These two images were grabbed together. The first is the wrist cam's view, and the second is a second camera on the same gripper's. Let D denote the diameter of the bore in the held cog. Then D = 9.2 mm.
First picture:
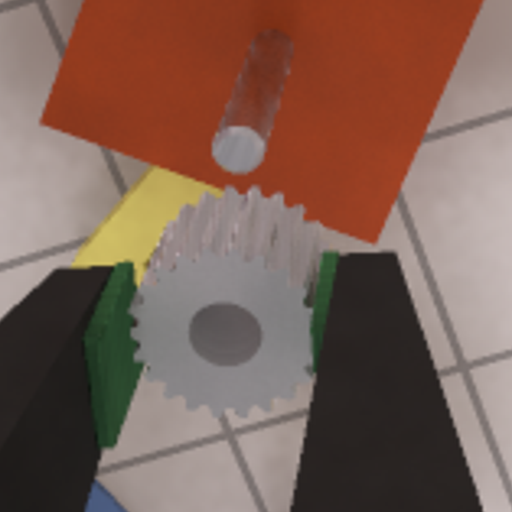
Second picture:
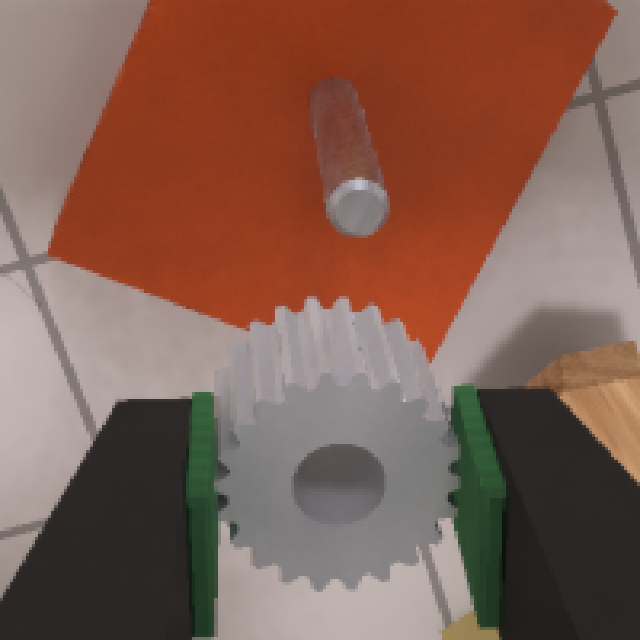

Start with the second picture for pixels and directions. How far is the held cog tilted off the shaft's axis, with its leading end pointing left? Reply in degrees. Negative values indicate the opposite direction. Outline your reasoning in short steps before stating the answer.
Leading end at (323, 398)
10 mm back along its center line: (333, 455)
If it were straight, that would be at (331, 457)
The difference has a component of 3.0 px right
At about 9.88 px/mm, that's 3.0 / 9.88 = 0.3 mm
Its tail end leans asin(0.3 / 10) = 2° that way, so its leading end points left
=> 2

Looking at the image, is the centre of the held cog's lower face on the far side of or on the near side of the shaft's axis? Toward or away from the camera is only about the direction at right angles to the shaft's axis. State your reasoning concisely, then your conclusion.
The second picture: leading end at (323, 398), shaft at (359, 211)
The first picture: leading end at (246, 266), shaft at (237, 152)
Let g be the gap along the axis, d the offset away from the second picture's camera, and s the offset to the right in the second picture
s ≈ -8.3 mm
In the second picture it looks 18.6 mm out along the axis: 0.44 g + 0.9 d + 0.05 s = 18.6
In the first picture it looks 13.8 mm out along the axis: 0.48 g - 0.75 d + 0.45 s = 13.8
Solving: g = 39.4 mm, d = 1.9 mm
=> Far side

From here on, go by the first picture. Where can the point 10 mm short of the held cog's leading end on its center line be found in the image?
(232, 311)

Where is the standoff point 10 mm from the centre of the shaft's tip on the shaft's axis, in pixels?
(226, 182)

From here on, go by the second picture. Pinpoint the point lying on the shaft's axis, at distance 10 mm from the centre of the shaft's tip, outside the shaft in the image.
(367, 245)

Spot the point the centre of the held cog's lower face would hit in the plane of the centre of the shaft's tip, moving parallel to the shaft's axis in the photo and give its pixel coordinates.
(303, 234)

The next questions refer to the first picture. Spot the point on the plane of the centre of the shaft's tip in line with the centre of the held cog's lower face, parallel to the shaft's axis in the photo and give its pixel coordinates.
(282, 133)
